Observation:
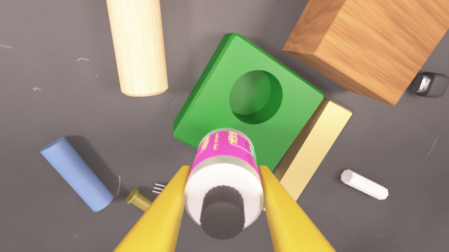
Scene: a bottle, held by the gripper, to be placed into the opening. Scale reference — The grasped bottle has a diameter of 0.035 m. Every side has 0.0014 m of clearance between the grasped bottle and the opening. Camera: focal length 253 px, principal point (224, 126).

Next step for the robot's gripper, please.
Swing the bottle's rear end 12.8 deg to the right and 2.1 deg toward the bottom of the picture, pivoting on its leading end. Move the bottle 25.0 mm to the right and 29.1 mm toward the top of the picture. Then push it straight in.
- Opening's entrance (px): (256, 98)
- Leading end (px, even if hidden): (226, 153)
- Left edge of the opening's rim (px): (229, 99)
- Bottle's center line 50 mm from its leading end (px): (223, 200)
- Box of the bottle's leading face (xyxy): [201, 129, 250, 175]
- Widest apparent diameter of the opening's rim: 56 px
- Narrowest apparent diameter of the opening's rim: 51 px
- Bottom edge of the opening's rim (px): (255, 124)
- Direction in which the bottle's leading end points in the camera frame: [0.03, -0.31, 0.95]
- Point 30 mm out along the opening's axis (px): (272, 110)
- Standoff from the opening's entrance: 20.4 mm
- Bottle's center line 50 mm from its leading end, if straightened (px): (248, 202)
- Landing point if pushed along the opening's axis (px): (220, 140)
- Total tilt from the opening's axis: 12.9 deg
